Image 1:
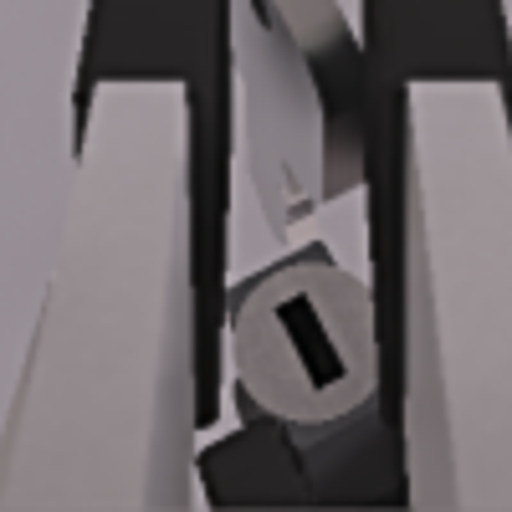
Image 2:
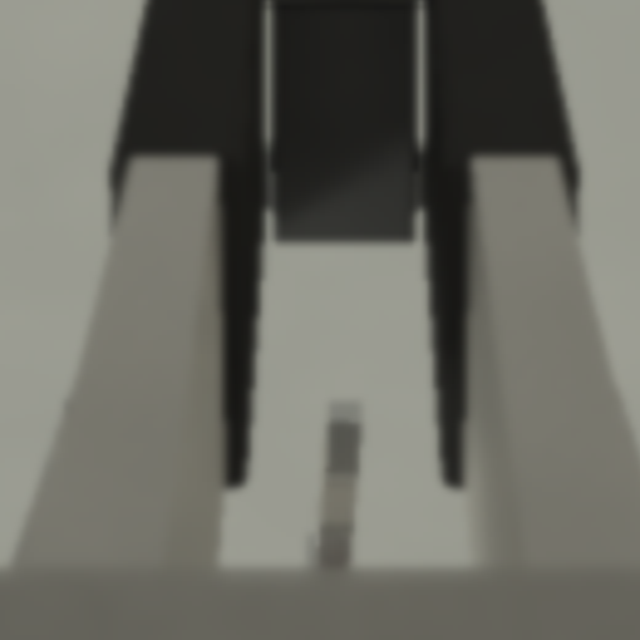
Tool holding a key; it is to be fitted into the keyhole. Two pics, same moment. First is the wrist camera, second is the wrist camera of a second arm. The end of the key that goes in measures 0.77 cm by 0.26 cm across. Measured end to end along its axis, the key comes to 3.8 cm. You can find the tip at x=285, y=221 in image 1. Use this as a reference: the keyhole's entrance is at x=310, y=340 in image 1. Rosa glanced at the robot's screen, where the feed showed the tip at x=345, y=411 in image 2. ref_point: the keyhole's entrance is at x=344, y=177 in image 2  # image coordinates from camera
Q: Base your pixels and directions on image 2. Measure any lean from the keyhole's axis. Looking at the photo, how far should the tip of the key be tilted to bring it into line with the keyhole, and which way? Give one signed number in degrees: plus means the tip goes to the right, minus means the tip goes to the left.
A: -4.2°
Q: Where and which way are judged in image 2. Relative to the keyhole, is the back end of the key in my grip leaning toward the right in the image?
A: No
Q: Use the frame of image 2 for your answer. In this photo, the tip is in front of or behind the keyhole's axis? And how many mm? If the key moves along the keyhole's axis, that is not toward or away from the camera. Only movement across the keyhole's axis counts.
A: Behind, 0.2 mm
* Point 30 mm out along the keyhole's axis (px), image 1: x=277, y=176
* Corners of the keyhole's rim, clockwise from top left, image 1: x=273, y=308, x=304, y=291, x=348, y=374, x=316, y=392
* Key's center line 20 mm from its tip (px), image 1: x=283, y=94
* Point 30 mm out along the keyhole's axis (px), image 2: x=344, y=489
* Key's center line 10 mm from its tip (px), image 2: x=336, y=513
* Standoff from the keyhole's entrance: 22.3 mm
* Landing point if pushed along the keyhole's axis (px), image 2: x=345, y=176
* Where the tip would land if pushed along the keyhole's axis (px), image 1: x=309, y=339
